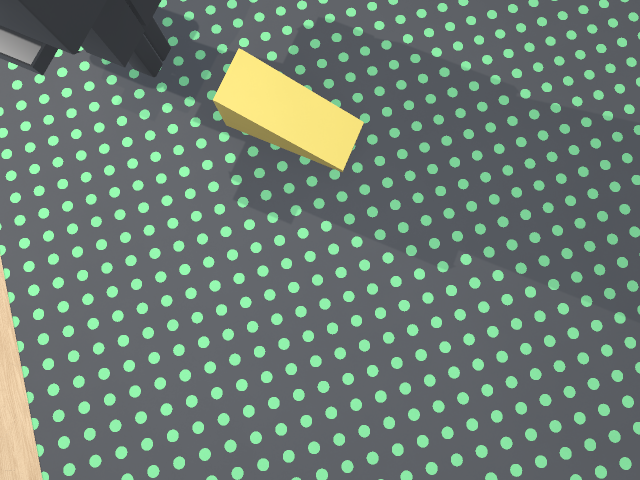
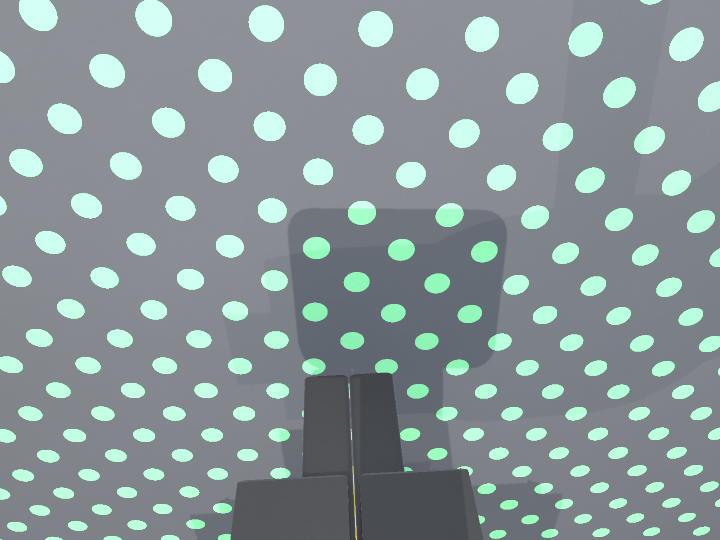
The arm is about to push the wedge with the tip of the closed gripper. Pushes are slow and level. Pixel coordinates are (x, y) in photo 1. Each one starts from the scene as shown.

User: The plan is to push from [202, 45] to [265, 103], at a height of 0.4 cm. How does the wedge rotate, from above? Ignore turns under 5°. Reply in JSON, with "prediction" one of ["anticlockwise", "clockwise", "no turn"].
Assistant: {"prediction": "no turn"}

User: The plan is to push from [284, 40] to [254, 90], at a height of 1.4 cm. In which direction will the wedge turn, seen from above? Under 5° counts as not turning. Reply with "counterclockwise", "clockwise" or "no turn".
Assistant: counterclockwise

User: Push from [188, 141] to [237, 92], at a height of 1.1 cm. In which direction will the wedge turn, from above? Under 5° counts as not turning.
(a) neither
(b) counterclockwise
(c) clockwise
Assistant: c

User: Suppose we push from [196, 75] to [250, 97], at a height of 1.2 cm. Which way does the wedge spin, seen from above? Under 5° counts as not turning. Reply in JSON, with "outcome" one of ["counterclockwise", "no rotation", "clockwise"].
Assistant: {"outcome": "no rotation"}

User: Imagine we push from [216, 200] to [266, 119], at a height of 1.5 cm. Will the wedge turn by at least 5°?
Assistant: No.

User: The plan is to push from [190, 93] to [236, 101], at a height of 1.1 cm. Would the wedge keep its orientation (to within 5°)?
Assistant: Yes

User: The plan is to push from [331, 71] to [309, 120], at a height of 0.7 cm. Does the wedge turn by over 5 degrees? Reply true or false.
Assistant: true

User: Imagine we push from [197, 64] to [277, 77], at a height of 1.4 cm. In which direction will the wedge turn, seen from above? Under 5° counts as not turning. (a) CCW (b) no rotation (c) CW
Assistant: c

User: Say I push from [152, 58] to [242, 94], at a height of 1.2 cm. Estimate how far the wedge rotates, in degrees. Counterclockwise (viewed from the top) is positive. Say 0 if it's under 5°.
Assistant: 0

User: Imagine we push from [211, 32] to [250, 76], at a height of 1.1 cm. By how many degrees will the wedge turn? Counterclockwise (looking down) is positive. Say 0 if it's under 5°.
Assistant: 0
